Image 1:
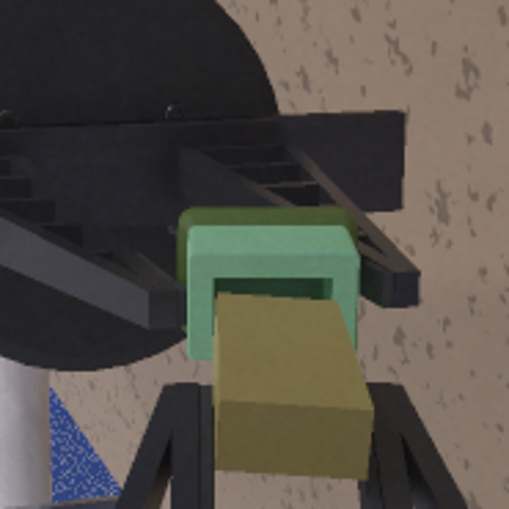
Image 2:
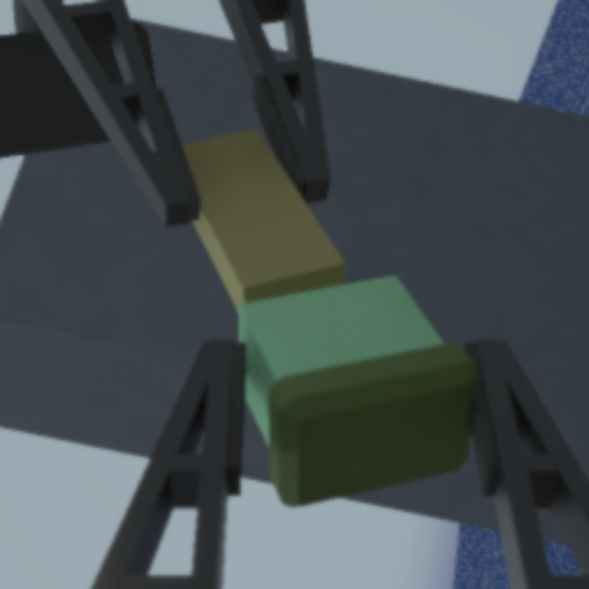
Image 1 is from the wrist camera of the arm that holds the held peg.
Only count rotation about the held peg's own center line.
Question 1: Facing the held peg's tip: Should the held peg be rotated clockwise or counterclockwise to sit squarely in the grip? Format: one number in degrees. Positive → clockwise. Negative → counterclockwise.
4.0
